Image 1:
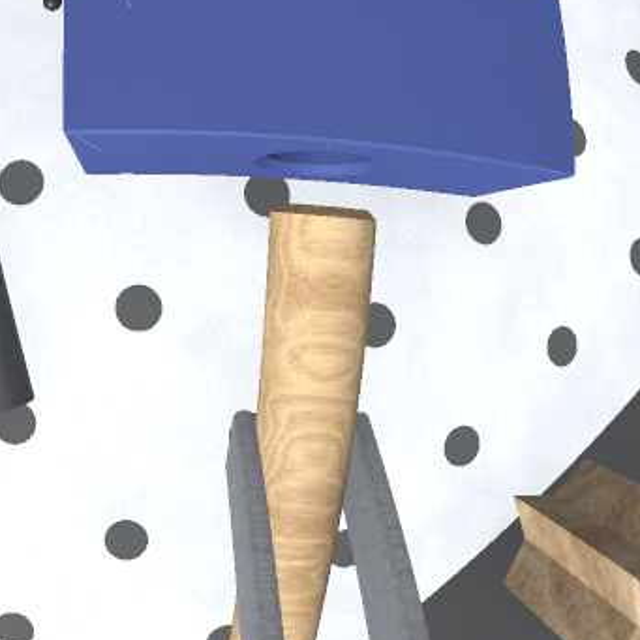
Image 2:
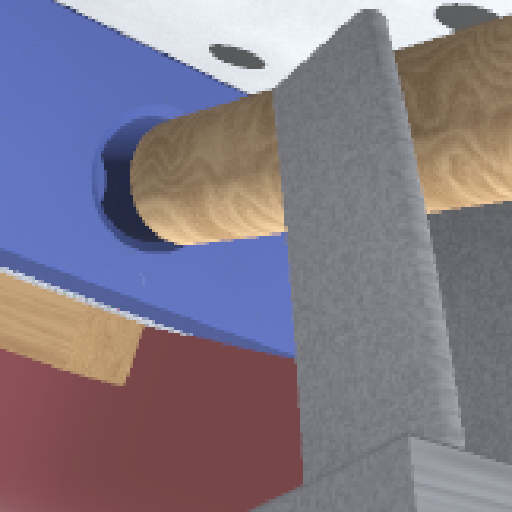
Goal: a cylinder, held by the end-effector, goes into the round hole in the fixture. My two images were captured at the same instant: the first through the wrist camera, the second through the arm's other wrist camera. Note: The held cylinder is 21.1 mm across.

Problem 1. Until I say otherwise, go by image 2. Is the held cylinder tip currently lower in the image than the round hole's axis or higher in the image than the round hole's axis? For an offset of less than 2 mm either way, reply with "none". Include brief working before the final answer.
Leading end at [178, 182], round hole at [158, 179]
Gap along the axis ≈ 8.5 mm
Pushed straight in, it lands at [154, 182]
Its miss has a component of 3.7 px down in the image
Scale that way ≈ 5.74 px/mm
Offset = 3.7 / 5.74 = 0.6 mm
Answer: none
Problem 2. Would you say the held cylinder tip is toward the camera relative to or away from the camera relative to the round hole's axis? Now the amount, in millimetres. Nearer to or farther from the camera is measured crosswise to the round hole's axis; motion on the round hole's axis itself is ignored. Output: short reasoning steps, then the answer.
Image 2: leading end at [178, 182], round hole at [158, 179]
Image 1: leading end at [323, 206], round hole at [319, 164]
Let g be the gap along the axis, d the offset away from image 2's camera, and s the offset downward in image 2
s ≈ 0.6 mm
In image 2 it looks 3.3 mm out along the axis: 0.48 g + 0.88 d = 3.3
In image 1 it looks 8.2 mm out along the axis: 0.98 g + 0.02 d - 0.18 s = 8.2
Solving: g = 8.5 mm, d = -0.9 mm
Answer: toward, 0.9 mm
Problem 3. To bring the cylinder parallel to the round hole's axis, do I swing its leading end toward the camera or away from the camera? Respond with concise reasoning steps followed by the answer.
Leading end at [178, 182]
50 mm back along its center line: [387, 137]
If it were straight, that would be at [371, 180]
The difference has a component of 18.3 px away from the camera
At about 5.9 px/mm, that's 18.3 / 5.9 = 3.1 mm
Its back end leans asin(3.1 / 50) = 4° that way, so its leading end points toward the camera
Answer: away
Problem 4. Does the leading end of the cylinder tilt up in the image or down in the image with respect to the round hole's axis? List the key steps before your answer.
Leading end at [178, 182]
50 mm back along its center line: [387, 137]
If it were straight, that would be at [371, 180]
The difference has a component of 43.3 px up in the image
At about 7.74 px/mm, that's 43.3 / 7.74 = 5.6 mm
Its back end leans asin(5.6 / 50) = 6° that way, so its leading end points down in the image
Answer: down
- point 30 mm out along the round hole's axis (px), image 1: [318, 315]
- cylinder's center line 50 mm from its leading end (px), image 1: [302, 447]
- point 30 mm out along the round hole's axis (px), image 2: [254, 177]
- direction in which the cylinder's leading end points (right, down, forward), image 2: [-0.46, 0.20, 0.86]
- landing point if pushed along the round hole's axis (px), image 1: [323, 163]
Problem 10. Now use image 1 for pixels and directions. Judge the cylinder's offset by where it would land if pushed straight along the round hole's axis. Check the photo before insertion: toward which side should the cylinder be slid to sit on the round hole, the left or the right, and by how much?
The left, 0.8 mm
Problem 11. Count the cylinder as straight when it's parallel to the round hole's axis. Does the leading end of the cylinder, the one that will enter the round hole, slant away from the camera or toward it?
toward
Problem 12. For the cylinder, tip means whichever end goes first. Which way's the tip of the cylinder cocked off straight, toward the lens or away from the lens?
Toward
